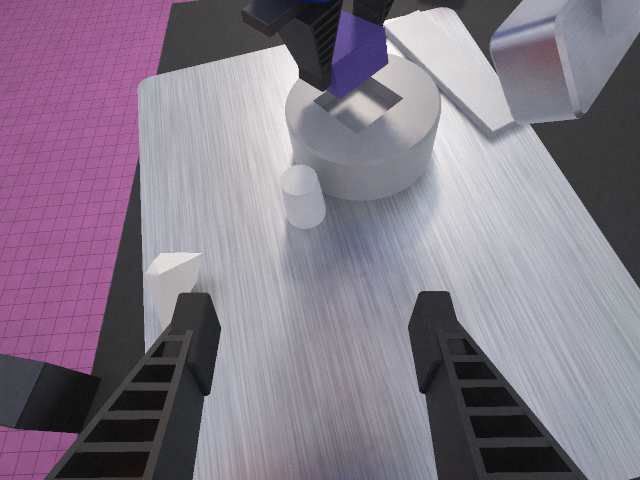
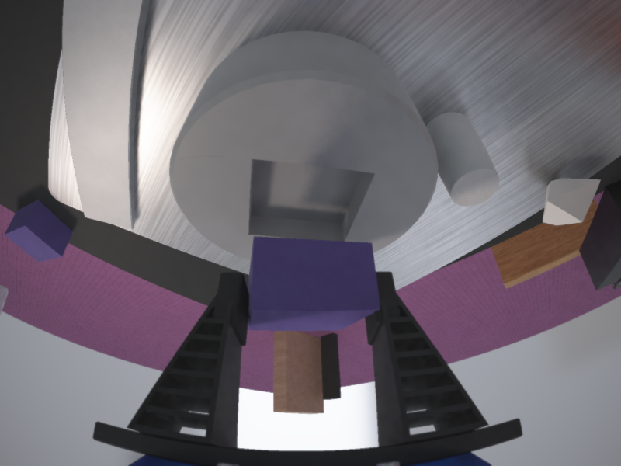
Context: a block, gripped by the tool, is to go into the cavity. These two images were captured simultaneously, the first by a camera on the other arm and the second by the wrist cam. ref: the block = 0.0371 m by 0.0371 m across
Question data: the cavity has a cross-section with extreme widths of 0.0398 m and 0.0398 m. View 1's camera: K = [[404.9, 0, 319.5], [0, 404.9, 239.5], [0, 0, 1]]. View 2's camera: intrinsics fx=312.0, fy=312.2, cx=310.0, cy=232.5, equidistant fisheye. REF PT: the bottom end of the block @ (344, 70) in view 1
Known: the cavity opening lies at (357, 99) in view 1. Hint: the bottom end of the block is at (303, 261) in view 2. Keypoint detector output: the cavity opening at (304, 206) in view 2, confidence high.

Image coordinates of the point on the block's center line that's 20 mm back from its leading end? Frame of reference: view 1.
(337, 38)
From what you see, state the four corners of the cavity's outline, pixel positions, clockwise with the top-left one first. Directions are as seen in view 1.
(312, 100), (358, 68), (403, 98), (356, 134)
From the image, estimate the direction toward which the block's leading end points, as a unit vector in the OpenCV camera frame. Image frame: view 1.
[0.23, 0.53, 0.81]
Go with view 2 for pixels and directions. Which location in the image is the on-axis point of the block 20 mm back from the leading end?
(305, 317)
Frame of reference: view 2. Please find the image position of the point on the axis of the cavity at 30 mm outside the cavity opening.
(306, 281)
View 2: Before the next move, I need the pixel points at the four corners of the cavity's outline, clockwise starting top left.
(251, 159), (375, 173), (344, 242), (248, 234)
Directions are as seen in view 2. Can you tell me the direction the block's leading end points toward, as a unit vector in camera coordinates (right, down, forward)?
[-0.05, -0.89, 0.45]
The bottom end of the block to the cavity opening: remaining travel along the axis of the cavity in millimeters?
17 mm
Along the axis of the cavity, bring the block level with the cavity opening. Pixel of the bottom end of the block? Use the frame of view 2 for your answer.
(302, 224)
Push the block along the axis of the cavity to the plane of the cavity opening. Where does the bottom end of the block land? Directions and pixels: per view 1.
(345, 92)
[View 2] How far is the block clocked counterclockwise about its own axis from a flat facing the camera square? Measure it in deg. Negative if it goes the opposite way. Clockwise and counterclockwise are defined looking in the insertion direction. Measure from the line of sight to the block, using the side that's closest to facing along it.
-12
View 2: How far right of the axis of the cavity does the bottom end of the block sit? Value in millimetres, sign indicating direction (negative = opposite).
-1
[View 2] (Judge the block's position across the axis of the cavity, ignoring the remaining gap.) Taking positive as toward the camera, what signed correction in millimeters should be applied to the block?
+10 mm
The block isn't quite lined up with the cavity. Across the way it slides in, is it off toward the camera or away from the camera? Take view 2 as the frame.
away
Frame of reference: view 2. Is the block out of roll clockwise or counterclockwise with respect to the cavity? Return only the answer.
Clockwise
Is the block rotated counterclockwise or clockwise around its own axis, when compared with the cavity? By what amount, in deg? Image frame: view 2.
Clockwise, 2°
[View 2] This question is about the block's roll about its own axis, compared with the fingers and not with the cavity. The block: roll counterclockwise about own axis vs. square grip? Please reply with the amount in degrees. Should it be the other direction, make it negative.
-12
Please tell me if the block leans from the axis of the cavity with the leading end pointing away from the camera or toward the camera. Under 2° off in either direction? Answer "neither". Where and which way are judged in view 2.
Toward
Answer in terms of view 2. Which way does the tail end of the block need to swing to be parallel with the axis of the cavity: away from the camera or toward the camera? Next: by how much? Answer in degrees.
Toward, 10°
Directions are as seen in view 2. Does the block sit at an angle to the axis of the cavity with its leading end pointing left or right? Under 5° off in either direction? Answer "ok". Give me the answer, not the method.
ok
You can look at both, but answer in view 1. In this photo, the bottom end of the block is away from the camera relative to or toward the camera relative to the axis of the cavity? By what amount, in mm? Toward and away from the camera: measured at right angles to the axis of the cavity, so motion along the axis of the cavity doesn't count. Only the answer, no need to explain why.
Away, 7 mm
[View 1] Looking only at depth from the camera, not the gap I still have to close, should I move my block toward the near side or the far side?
Toward the near side.
